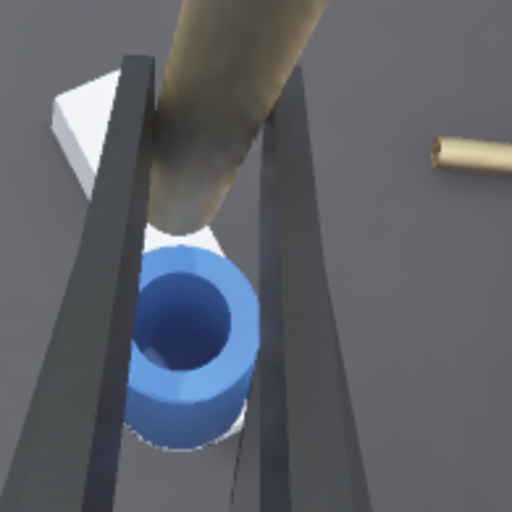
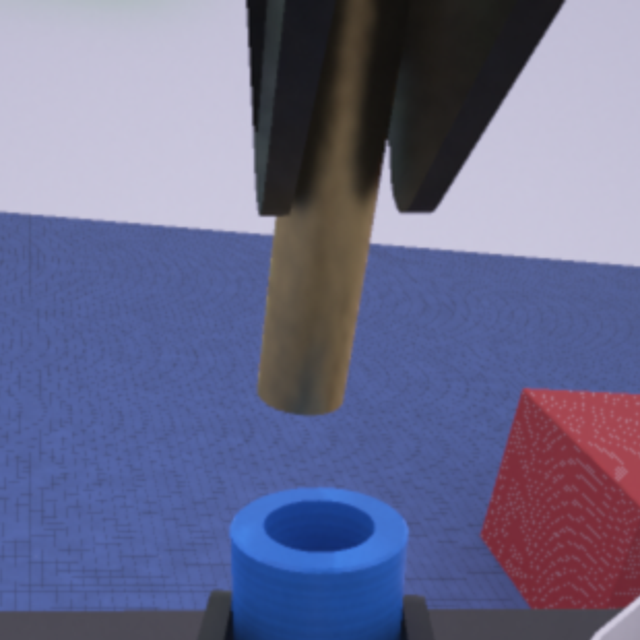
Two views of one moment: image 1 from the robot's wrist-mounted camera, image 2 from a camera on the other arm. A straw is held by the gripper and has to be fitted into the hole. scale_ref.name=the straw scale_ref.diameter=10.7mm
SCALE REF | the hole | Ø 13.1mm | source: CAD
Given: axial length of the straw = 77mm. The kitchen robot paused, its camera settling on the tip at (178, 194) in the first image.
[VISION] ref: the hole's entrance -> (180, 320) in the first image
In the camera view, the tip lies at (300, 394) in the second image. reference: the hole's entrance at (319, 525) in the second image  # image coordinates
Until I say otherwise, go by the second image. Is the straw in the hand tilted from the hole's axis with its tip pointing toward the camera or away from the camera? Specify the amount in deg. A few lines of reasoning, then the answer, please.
If it were straight, the straw would be seen about 70° from end-on
It's seen about 64° from end-on
Its rear end leans 70 - 64 = 6° toward the camera, so its tip points away from the camera
Final answer: 6° away
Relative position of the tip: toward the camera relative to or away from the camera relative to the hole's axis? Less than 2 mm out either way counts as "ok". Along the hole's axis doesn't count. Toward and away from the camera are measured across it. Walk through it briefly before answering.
The second image: tip at (300, 394), hole at (319, 525)
The first image: tip at (178, 194), hole at (180, 320)
Let g be the gap along the axis, d the offset away from the second image's camera, and s the offset to the right in the second image
s ≈ -2.6 mm
In the second image it looks 15.8 mm out along the axis: 0.88 g + 0.47 d + 0.01 s = 15.8
In the first image it looks 15.5 mm out along the axis: 0.27 g + 0.95 d - 0.16 s = 15.5
Solving: g = 11.2 mm, d = 12.7 mm
Final answer: Away
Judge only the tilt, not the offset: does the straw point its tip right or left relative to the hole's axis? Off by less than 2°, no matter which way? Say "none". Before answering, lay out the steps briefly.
Tip at (300, 394)
30 mm back along its center line: (337, 128)
If it were straight, that would be at (304, 121)
The difference has a component of 32.8 px right
At about 9.62 px/mm, that's 32.8 / 9.62 = 3.4 mm
Its rear end leans asin(3.4 / 30) = 7° that way, so its tip points left
Final answer: Left
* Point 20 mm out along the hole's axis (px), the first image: (181, 272)
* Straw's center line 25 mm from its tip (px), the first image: (200, 136)
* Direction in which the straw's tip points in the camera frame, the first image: [-0.07, 0.34, 0.94]
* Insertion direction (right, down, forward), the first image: [0.02, 0.45, 0.89]
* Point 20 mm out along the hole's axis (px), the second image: (323, 358)
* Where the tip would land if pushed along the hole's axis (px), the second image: (298, 478)
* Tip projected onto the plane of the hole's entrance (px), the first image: (177, 225)
